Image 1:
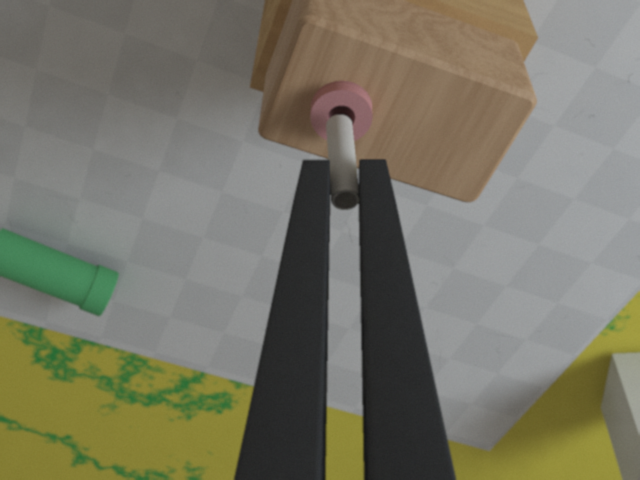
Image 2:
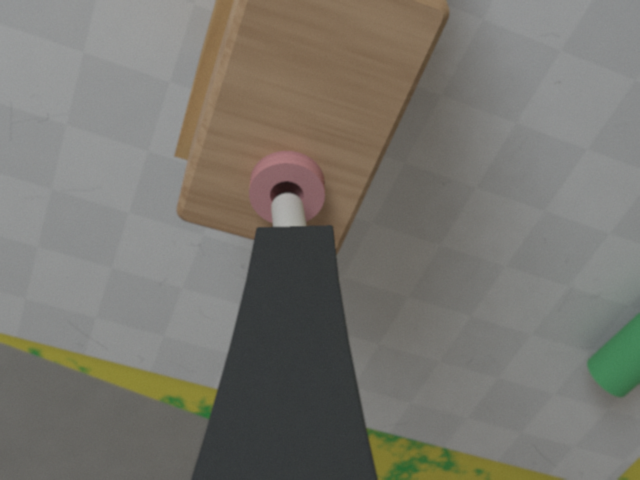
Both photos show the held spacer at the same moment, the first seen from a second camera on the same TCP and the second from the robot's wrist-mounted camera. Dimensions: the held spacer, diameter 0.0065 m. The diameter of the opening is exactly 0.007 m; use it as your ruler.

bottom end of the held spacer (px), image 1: [339, 125]
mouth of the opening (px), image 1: [341, 117]
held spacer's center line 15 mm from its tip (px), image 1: [342, 165]
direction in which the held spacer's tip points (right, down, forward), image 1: [-0.04, -0.72, 0.69]
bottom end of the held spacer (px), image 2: [287, 207]
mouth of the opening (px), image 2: [286, 195]
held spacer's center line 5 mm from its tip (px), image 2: [289, 220]
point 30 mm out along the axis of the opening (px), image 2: [282, 292]
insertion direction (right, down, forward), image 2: [0.00, -0.61, 0.79]
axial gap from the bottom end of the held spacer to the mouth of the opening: 0.0034 m
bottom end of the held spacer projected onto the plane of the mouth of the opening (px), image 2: [287, 197]
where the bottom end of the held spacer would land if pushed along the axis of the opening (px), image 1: [339, 117]
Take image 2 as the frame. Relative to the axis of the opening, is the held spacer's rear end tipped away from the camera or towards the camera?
towards
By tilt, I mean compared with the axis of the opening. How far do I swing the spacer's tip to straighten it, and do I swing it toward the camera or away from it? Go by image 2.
4°, toward the camera
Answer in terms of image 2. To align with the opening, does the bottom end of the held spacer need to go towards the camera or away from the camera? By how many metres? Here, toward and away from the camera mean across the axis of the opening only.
0.0006 m towards
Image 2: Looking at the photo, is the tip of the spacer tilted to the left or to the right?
To the left.
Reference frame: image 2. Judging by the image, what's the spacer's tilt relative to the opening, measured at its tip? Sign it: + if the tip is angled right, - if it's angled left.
-5°
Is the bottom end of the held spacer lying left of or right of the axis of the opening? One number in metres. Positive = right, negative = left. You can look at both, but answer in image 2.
0.0002
